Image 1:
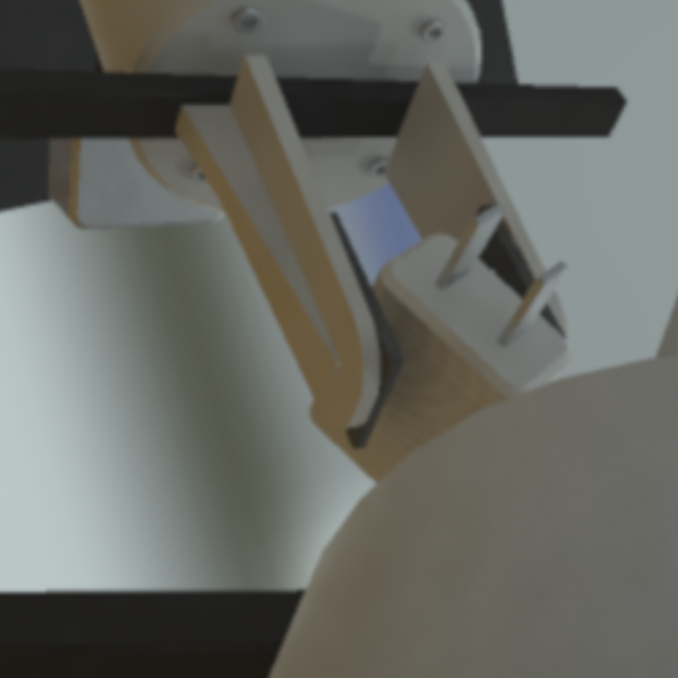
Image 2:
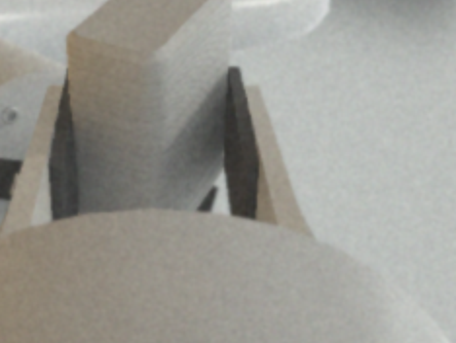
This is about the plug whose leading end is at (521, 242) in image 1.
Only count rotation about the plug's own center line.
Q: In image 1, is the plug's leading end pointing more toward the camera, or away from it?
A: toward

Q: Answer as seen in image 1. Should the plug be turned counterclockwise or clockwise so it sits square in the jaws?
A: clockwise
